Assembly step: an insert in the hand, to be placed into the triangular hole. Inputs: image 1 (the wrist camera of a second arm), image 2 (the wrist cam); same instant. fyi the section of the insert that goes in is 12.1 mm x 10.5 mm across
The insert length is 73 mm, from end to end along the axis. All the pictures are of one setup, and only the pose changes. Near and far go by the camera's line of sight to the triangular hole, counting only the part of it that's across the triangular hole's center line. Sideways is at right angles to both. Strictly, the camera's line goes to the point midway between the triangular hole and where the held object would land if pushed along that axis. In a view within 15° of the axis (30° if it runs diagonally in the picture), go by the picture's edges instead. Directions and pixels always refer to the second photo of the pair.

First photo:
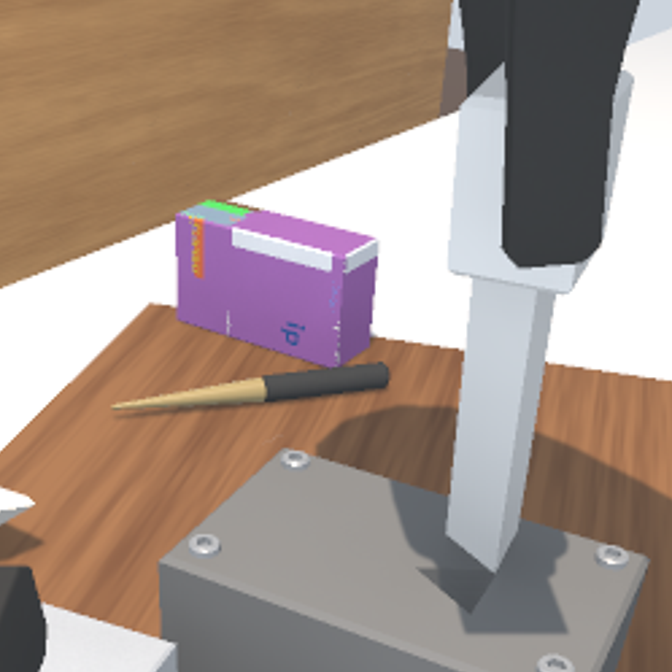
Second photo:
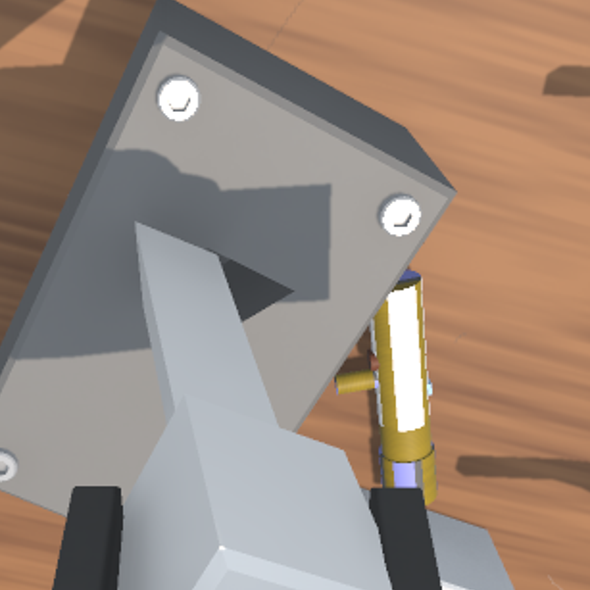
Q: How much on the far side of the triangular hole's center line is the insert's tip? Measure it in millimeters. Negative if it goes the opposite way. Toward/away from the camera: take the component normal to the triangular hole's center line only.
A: -6.0
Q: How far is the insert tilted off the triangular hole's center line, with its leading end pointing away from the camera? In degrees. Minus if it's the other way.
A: -4
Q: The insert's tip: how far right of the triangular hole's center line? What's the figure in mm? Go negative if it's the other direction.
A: -9.3
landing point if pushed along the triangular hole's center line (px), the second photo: (165, 259)

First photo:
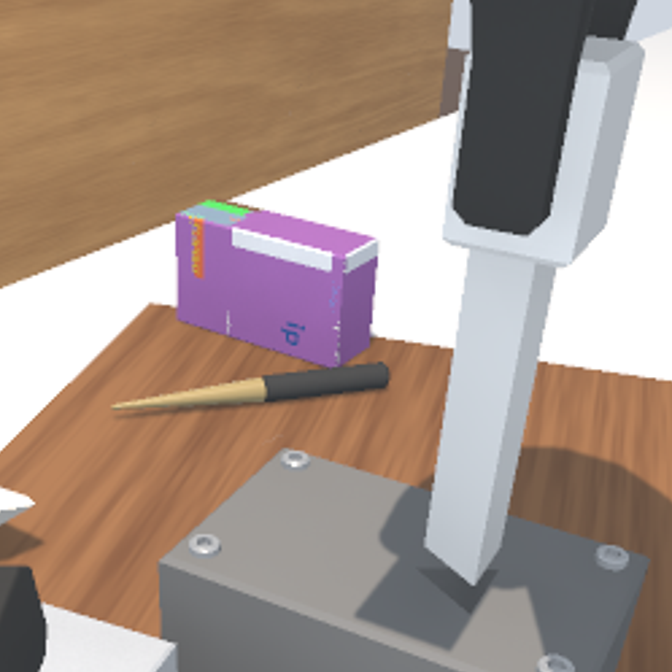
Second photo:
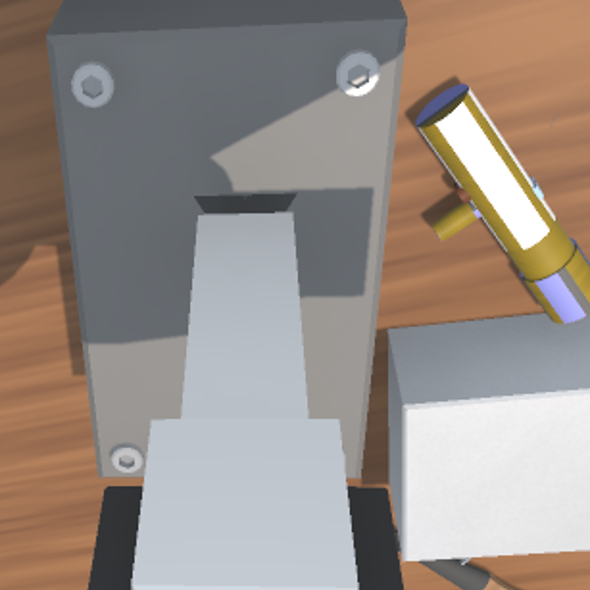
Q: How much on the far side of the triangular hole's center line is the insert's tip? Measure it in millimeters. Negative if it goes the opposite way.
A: 0.0
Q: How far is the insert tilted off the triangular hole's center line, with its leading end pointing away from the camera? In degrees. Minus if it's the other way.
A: 0
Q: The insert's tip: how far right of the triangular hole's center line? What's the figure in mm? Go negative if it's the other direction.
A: 0.0
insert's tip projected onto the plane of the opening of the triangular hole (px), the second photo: (245, 222)

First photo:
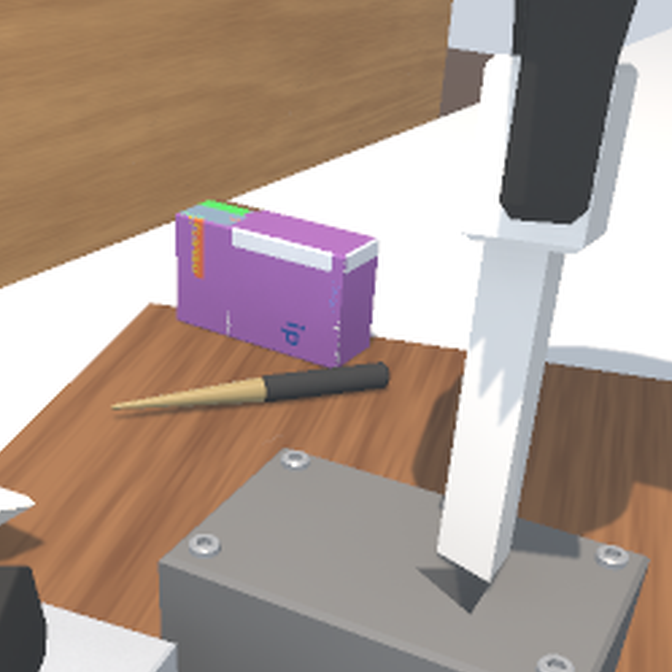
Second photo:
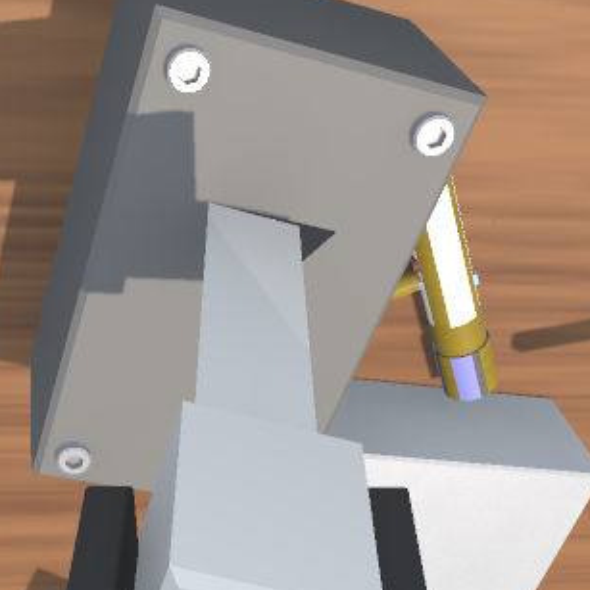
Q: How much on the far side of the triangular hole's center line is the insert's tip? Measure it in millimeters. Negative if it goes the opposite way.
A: -3.8
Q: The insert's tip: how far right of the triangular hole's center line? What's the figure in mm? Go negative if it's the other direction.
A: -3.5
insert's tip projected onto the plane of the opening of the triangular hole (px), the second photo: (244, 234)
